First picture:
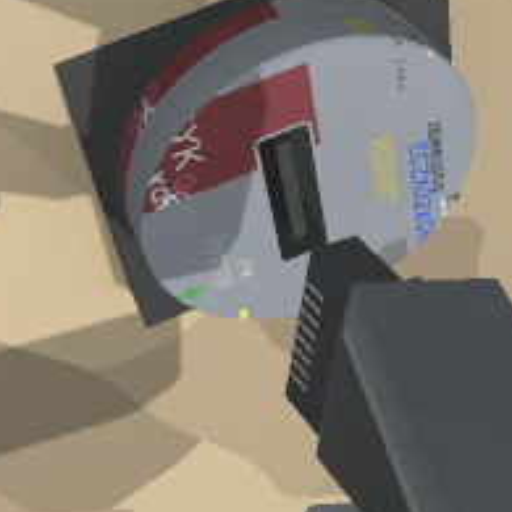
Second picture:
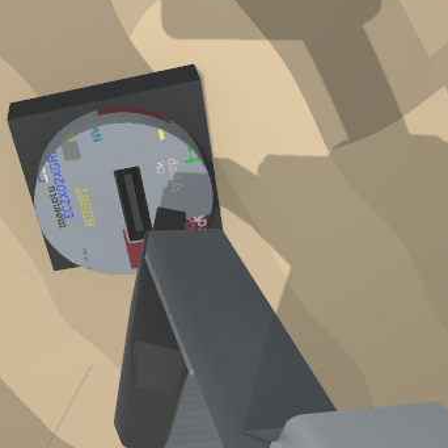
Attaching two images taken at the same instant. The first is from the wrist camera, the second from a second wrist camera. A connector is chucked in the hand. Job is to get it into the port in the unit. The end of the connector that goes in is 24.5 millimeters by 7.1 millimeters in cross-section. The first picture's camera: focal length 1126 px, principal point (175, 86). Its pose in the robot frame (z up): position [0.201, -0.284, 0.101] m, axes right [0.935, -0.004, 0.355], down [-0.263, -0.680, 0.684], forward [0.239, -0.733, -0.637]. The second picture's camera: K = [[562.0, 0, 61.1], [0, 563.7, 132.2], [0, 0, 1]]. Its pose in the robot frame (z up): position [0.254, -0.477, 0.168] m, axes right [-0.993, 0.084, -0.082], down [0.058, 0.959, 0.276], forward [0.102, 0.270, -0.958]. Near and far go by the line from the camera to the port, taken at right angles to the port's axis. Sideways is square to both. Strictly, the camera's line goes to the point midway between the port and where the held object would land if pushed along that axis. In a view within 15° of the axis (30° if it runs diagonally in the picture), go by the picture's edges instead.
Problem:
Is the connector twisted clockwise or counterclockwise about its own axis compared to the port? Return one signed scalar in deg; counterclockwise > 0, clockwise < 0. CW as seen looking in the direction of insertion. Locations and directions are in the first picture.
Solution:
-19
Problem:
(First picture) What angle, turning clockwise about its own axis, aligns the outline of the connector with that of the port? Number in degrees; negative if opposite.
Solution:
-19
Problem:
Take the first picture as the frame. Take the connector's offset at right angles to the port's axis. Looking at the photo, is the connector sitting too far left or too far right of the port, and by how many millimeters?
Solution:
Too far left, 6 mm
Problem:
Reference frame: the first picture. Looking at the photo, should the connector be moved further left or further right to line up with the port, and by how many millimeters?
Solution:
Further right, 6 mm
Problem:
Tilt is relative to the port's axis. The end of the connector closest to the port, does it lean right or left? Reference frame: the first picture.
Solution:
It leans left.
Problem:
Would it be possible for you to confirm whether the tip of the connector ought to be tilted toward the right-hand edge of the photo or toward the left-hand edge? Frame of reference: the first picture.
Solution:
It ought to be tilted toward the right-hand edge.
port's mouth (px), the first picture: (294, 195)
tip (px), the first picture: (319, 317)
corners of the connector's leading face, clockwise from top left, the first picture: (309, 247), (357, 233), (327, 379), (283, 396)
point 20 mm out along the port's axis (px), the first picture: (358, 296)
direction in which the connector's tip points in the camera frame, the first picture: [-0.48, -0.48, 0.74]
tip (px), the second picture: (163, 246)
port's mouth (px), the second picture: (134, 205)
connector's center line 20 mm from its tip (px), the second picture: (158, 305)
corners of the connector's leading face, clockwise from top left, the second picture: (157, 205), (186, 211), (168, 284), (142, 279)
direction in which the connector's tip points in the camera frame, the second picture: [0.21, -0.48, 0.85]
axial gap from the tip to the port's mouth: 21 mm
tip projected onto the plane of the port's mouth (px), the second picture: (154, 202)
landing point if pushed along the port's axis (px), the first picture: (256, 209)
